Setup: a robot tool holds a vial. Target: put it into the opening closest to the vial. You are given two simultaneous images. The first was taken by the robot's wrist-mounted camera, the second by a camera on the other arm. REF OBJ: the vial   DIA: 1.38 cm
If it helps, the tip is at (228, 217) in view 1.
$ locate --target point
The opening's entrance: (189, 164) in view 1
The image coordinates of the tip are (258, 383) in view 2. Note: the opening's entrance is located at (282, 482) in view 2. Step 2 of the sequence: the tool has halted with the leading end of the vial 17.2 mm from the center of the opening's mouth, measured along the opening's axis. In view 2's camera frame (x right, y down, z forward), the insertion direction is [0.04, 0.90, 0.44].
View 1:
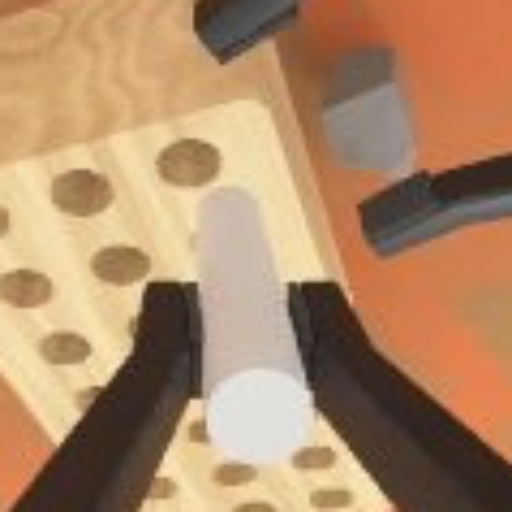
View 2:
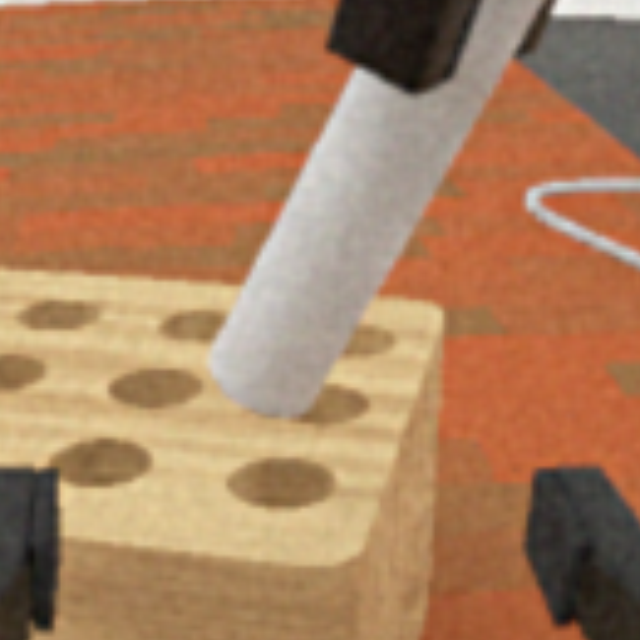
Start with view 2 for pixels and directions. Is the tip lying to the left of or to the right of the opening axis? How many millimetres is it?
left, 3.0 mm
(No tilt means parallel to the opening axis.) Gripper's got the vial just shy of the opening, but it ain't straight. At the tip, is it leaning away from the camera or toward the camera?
Away
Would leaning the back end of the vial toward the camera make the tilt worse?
Yes
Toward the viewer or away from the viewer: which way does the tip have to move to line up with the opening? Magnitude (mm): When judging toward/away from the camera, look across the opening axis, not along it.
away, 6.7 mm
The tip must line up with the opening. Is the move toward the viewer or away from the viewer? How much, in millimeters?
away, 6.7 mm
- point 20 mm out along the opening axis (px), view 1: (193, 230)
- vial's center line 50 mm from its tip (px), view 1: (243, 313)
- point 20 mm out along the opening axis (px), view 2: (282, 340)
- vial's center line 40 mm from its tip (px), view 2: (405, 114)
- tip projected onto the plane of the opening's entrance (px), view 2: (259, 507)
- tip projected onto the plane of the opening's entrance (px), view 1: (222, 160)
